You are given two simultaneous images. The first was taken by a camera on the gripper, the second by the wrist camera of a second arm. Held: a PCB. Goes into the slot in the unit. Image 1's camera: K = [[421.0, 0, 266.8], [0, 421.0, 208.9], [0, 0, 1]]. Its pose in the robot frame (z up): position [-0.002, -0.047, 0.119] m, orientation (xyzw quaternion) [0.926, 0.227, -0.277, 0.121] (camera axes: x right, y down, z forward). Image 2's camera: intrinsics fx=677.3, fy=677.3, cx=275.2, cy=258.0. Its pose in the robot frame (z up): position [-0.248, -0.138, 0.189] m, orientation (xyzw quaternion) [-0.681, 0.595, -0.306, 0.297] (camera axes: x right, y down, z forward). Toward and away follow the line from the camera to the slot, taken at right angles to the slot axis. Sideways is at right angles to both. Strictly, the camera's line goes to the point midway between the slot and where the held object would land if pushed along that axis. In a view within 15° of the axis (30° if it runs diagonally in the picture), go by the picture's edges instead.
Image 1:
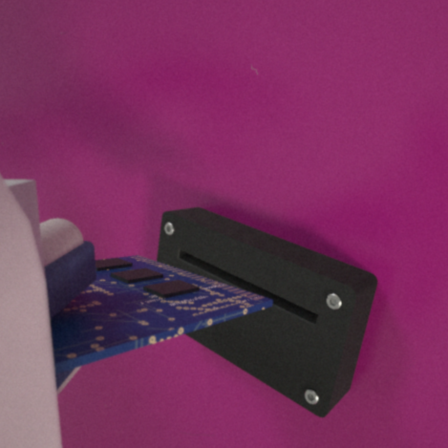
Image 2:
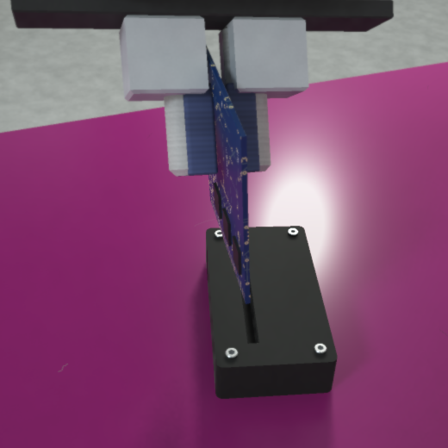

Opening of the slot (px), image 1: (239, 283)
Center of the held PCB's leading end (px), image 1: (195, 276)
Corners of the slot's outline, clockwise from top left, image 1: (179, 249), (317, 314), (314, 325), (178, 258)
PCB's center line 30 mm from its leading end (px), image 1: (93, 295)
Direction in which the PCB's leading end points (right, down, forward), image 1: [0.63, -0.01, 0.78]
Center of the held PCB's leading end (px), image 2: (228, 248)
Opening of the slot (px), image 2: (245, 287)
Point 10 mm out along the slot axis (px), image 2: (246, 267)
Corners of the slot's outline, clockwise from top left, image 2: (235, 241), (243, 241), (257, 342), (248, 342)
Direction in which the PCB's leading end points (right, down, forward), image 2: [-0.01, 0.71, 0.71]
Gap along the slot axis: 20 mm
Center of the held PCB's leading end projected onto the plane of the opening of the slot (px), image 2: (227, 290)
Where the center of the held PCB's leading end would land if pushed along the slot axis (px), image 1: (241, 262)

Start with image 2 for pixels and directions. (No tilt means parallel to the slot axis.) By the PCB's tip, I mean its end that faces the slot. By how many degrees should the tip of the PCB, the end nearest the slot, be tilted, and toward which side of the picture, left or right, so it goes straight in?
3° to the left

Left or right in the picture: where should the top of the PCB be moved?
Right

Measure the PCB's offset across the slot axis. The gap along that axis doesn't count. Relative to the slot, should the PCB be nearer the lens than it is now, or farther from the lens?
Farther

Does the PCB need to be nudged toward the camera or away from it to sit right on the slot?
Away from it

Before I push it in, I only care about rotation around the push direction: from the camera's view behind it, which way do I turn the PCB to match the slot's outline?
Clockwise

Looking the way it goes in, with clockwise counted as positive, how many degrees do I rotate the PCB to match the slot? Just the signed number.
+9

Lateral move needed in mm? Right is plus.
7 mm

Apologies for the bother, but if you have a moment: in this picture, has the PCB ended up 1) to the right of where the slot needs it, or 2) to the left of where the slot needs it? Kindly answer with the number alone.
2

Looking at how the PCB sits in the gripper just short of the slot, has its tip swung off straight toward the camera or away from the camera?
Its tip has swung 6° away from the camera.

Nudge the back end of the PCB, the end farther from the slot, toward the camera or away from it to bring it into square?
Away from it

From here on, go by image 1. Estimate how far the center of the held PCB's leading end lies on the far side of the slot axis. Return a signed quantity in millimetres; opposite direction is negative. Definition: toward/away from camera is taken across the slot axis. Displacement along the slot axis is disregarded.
-3

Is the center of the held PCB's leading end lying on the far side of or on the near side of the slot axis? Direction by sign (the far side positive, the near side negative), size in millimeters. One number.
-3
